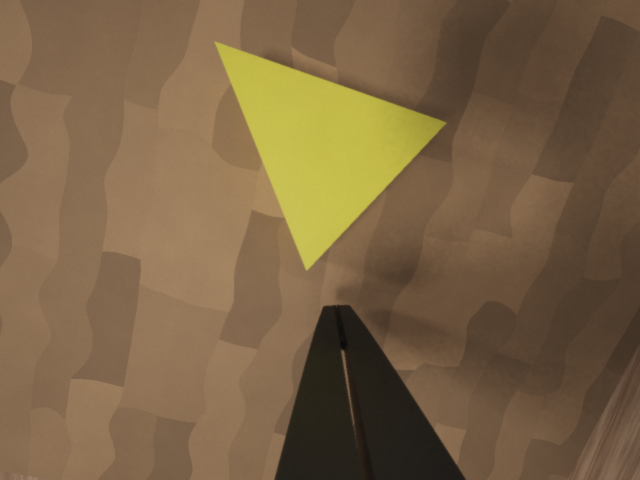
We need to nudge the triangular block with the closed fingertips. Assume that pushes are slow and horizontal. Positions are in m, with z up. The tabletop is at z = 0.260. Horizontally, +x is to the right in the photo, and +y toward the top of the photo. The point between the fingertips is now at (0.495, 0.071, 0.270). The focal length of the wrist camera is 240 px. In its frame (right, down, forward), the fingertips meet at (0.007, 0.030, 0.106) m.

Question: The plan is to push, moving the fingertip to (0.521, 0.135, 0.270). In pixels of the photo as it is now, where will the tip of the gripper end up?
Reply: (403, 156)

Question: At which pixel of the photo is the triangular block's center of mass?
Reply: (323, 157)

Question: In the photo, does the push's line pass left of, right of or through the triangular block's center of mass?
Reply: Right of it

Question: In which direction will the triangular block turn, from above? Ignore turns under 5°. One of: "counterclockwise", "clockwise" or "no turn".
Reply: counterclockwise

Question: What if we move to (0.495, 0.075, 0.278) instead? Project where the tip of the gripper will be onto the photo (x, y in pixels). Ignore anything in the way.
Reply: (338, 305)

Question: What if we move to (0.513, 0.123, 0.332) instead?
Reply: (505, 163)

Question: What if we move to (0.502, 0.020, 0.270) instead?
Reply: (350, 408)

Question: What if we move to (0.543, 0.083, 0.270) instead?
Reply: (446, 278)
